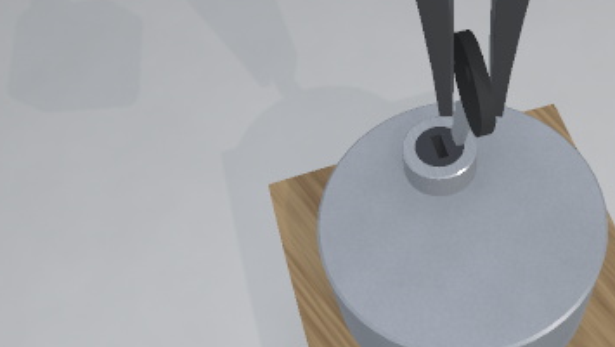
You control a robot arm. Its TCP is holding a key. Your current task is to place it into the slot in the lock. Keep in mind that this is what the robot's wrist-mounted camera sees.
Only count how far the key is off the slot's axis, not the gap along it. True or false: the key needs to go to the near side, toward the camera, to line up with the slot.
True

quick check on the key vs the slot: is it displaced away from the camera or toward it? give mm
away from the camera, 1.5 mm

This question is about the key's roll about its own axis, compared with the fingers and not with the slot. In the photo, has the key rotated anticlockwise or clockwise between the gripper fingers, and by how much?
It has rotated 16.3° anticlockwise between the fingers.

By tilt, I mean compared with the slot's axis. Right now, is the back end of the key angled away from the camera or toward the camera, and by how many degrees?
Toward the camera, 21.4 degrees

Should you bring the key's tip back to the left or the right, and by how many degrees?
The right, 4.3°

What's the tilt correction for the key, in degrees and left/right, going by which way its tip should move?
4.3° right

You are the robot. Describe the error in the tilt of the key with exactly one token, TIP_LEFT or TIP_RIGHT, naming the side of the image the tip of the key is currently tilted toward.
TIP_LEFT

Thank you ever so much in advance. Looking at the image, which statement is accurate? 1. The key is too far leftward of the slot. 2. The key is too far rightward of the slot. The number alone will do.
2

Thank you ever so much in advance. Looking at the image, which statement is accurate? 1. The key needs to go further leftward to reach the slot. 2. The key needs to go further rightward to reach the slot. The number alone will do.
1
